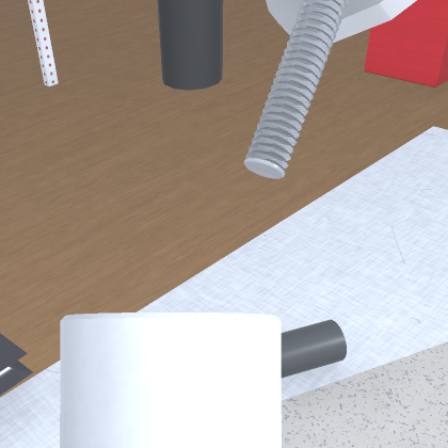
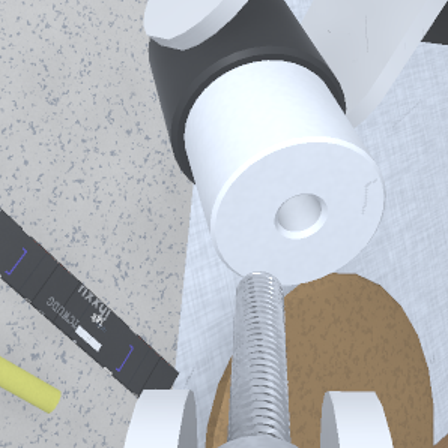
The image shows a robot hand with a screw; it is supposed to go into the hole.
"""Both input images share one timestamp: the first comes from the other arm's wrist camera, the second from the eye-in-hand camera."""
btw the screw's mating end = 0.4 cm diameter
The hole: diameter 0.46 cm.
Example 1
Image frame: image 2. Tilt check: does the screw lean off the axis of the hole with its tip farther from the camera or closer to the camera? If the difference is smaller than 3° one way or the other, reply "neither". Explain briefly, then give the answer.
Tip at [259, 292]
10 mm back along its center line: [259, 366]
If it were straight, that would be at [293, 392]
The difference has a component of 29.9 px closer to the camera
At about 9.67 px/mm, that's 29.9 / 9.67 = 3.1 mm
Its back end leans asin(3.1 / 10) = 18° that way, so its tip points farther from the camera
Answer: farther
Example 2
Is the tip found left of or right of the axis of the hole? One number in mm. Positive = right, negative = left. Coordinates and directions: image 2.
-6.0
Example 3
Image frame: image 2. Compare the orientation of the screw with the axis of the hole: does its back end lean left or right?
left
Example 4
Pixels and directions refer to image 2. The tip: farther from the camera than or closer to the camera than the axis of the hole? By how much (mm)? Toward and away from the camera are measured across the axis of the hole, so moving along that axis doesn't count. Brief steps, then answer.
Image 2: tip at [259, 292], hole at [301, 216]
Image 1: tip at [263, 170], hole at [170, 316]
Let g be the gap along the axis, d the offset away from image 2's camera, and s the offset to the right in image 2
s ≈ -6.0 mm
In image 2 it looks 4.1 mm out along the axis: 0.67 g + 0.74 d + 0.04 s = 4.1
In image 1 it looks 13.2 mm out along the axis: 1.0 g - 0.01 d + 0.03 s = 13.2
Solving: g = 13.3 mm, d = -6.2 mm
Answer: 6.2 mm closer
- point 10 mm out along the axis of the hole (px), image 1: [170, 200]
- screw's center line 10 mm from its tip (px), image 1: [301, 66]
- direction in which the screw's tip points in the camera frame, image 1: [-0.34, 0.94, -0.01]
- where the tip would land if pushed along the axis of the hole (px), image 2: [226, 194]
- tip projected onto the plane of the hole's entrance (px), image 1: [264, 317]
